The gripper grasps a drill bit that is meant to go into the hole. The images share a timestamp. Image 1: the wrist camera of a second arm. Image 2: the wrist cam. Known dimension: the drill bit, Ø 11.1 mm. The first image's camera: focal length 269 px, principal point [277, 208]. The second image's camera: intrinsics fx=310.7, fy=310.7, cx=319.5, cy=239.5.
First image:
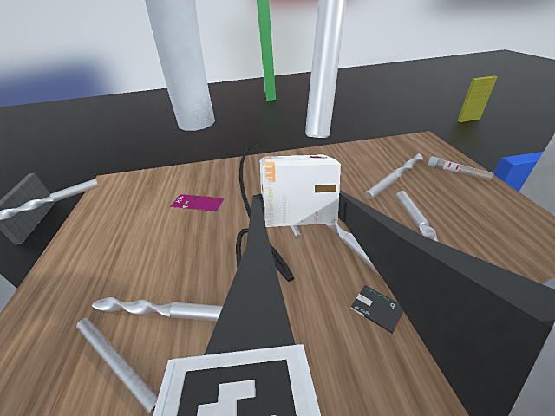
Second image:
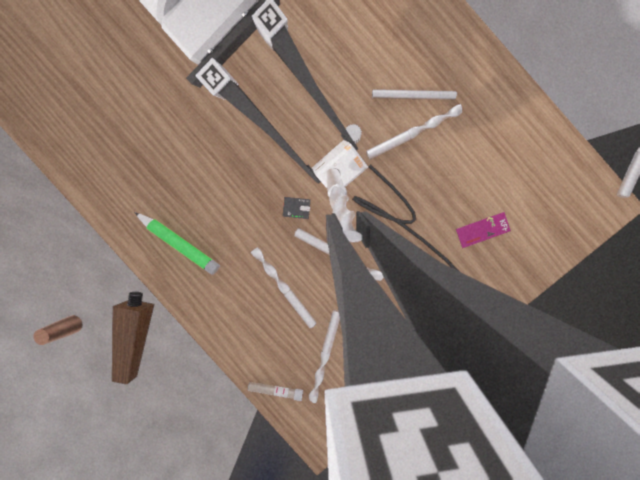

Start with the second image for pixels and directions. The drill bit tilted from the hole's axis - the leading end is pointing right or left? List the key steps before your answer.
Leading end at [332, 175]
50 mm back along its center line: [337, 192]
If it were straight, that would be at [345, 192]
The difference has a component of 7.9 px left
At about 1.61 px/mm, that's 7.9 / 1.61 = 4.9 mm
Its back end leans asin(4.9 / 50) = 6° that way, so its leading end points right
Answer: Right
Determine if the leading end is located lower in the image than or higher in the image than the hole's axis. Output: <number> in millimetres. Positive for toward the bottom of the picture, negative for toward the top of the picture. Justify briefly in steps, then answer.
Leading end at [332, 175], hole at [334, 176]
Gap along the axis ≈ 10.0 mm
Pushed straight in, it lands at [330, 172]
Its miss has a component of 3.9 px toward the top of the picture
Scale that way ≈ 1.27 px/mm
Offset = 3.9 / 1.27 = 3.1 mm
Answer: -3.1
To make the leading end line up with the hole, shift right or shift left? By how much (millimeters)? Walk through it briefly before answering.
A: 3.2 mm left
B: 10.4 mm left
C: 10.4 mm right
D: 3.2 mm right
Leading end at [332, 175], hole at [334, 176]
Gap along the axis ≈ 10.0 mm
Pushed straight in, it lands at [330, 172]
Its miss has a component of 4.0 px left
Scale that way ≈ 1.25 px/mm
Offset = 4.0 / 1.25 = 3.2 mm
Answer: D
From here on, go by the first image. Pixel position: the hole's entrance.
[313, 157]
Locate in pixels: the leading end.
[316, 136]
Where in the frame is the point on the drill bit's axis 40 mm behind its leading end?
[328, 36]
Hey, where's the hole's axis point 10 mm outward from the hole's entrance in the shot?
[313, 136]
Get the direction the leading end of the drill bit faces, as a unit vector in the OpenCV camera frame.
[-0.07, 0.94, 0.34]
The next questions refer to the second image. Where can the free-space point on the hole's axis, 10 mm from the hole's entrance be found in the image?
[336, 179]
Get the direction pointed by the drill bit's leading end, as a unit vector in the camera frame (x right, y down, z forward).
[-0.03, -0.41, 0.91]
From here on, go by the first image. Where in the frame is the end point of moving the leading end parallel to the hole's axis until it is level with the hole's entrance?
[316, 158]
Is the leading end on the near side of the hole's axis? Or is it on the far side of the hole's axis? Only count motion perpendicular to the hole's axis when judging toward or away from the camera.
Near side
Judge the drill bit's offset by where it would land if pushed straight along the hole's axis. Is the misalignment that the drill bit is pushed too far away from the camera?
No
